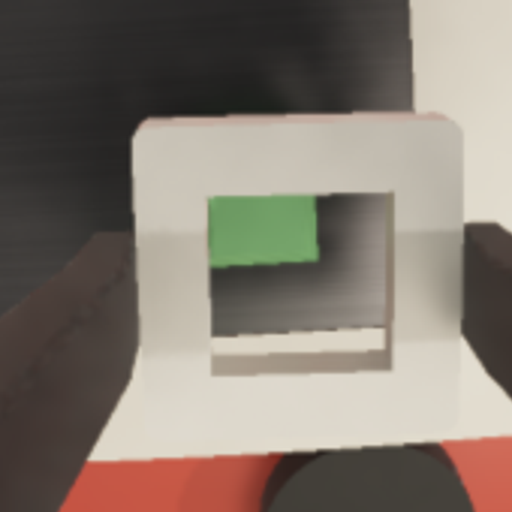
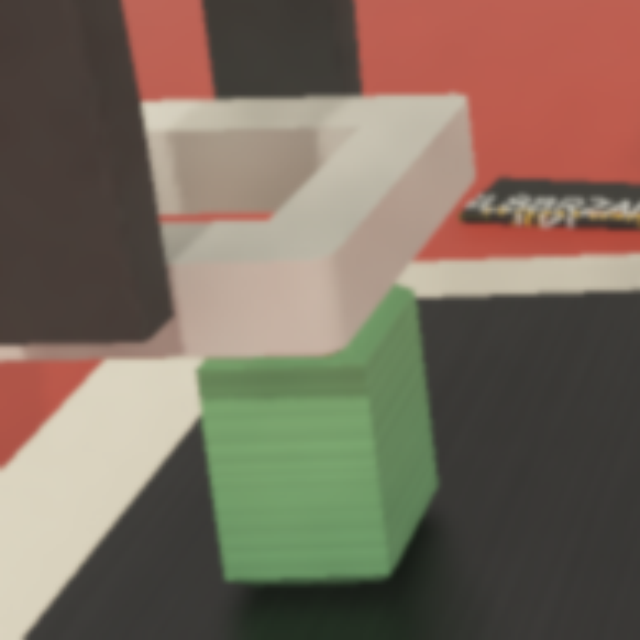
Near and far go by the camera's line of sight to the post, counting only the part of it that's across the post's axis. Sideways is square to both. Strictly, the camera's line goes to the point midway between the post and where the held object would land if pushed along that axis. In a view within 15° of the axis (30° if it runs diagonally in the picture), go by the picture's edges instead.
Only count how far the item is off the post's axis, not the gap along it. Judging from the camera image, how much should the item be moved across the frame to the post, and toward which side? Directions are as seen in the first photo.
5.6 mm toward the left
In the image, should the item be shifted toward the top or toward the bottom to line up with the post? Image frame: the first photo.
Toward the top
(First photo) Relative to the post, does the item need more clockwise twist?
No.
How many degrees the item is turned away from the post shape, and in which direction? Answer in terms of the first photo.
2° clockwise
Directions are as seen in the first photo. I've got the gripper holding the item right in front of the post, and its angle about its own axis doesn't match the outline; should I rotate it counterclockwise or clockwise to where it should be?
Rotate it 2° counterclockwise.
